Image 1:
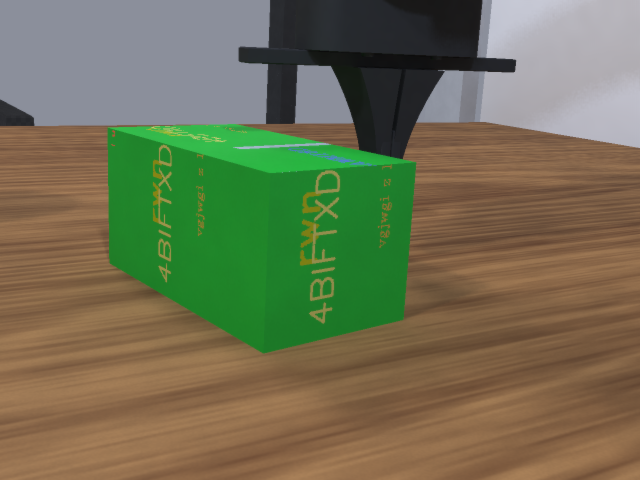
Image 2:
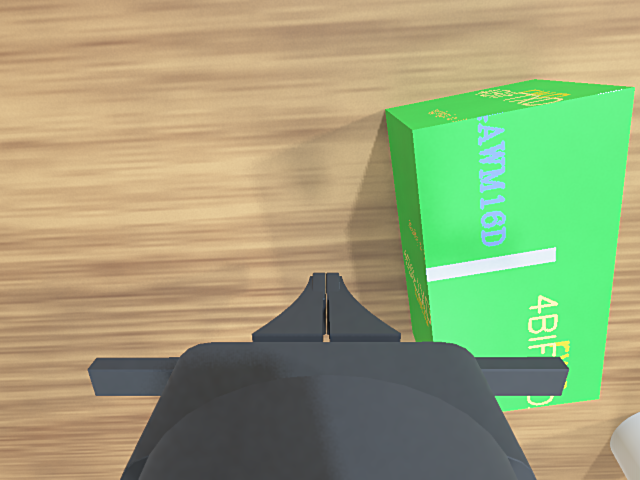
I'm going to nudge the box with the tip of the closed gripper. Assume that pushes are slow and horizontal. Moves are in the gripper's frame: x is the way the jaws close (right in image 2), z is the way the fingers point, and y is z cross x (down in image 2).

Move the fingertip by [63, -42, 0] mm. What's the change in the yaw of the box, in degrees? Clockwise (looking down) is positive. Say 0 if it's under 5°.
36

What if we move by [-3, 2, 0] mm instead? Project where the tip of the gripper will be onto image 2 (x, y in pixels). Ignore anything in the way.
[317, 294]

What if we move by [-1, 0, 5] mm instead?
[322, 282]
